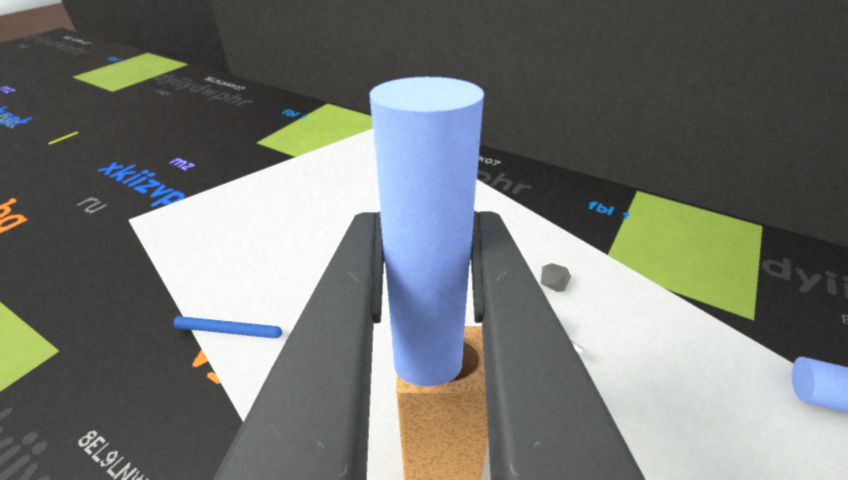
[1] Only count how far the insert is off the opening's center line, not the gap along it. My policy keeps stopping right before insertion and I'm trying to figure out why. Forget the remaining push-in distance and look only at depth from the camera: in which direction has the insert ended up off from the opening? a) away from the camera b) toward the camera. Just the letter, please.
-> b

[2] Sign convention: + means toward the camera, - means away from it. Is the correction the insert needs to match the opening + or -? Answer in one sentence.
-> The correction is -.

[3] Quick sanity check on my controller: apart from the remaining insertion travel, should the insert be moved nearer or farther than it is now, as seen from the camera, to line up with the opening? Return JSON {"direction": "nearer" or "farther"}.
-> {"direction": "farther"}

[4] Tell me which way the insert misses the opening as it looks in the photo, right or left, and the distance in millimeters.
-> Left, 5.5 millimeters

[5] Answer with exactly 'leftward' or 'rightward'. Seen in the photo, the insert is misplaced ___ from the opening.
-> leftward

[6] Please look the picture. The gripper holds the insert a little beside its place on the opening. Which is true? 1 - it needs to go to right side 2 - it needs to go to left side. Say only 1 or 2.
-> 1
